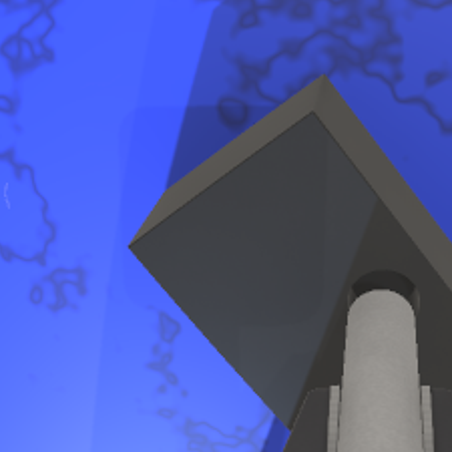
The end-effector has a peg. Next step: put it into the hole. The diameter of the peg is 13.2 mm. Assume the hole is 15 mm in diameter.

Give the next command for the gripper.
It's lined up and straight, so push it straight in.
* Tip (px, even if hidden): (381, 316)
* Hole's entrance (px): (383, 302)
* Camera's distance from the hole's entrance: 18.6 cm
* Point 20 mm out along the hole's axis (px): (383, 350)
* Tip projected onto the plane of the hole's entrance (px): (381, 300)
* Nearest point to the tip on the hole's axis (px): (383, 319)
